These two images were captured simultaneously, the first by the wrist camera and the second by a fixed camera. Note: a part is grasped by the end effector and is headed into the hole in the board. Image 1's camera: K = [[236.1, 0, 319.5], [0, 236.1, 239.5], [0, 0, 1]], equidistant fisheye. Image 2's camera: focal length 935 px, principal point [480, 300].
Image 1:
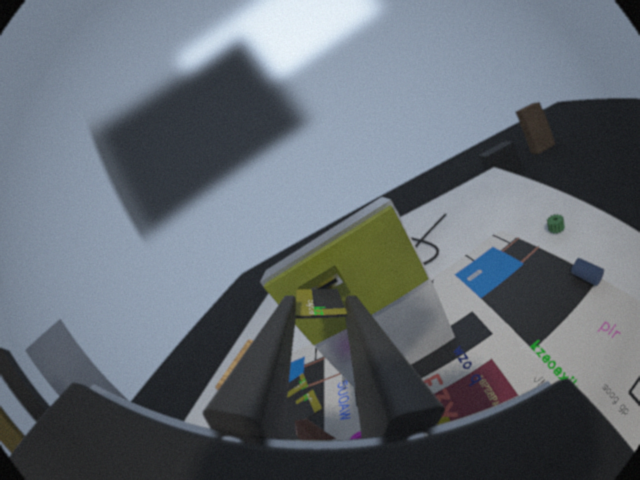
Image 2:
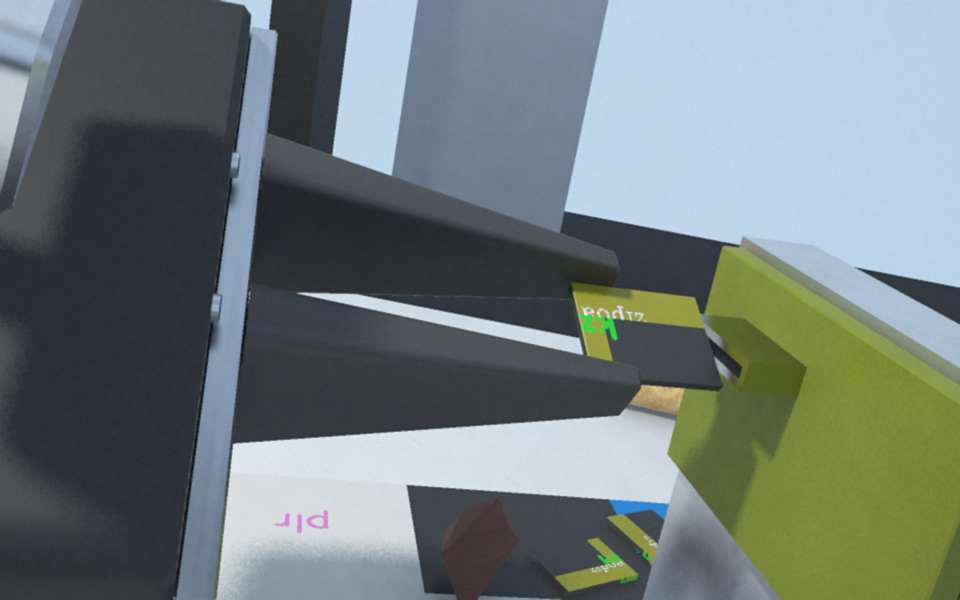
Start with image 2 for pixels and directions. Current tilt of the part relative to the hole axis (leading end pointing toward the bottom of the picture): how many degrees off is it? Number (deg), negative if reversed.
0

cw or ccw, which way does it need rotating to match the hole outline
ccw

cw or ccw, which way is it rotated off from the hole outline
cw

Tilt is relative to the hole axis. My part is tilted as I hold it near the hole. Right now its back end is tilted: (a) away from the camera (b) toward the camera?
b

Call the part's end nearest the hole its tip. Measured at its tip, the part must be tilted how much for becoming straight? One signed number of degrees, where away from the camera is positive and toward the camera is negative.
-6°

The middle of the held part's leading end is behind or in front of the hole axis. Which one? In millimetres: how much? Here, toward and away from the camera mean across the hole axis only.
0 mm

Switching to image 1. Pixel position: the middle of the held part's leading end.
[317, 290]

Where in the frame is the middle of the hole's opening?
[319, 290]

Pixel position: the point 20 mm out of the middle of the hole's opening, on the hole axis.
[320, 307]

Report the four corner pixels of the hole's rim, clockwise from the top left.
[301, 298], [335, 277], [338, 281], [303, 301]

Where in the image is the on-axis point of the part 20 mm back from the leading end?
[319, 305]

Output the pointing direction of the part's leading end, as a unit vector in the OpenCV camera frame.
[-0.08, -0.17, 0.98]

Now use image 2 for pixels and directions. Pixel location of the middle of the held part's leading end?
[706, 343]

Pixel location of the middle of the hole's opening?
[715, 350]

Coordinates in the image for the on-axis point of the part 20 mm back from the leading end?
[629, 335]

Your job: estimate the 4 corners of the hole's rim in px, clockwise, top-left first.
[694, 324], [742, 366], [739, 379], [691, 335]

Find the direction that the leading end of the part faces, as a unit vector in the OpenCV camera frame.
[0.93, 0.10, 0.35]

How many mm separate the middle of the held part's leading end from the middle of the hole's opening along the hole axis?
2 mm

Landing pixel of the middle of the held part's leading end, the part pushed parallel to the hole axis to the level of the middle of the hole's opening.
[715, 344]

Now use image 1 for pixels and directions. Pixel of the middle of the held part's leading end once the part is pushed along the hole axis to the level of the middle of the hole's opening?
[317, 289]

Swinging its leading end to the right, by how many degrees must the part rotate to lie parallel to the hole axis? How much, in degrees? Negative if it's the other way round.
3

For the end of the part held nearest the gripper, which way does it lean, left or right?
right

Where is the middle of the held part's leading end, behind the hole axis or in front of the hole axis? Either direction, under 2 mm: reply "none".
none
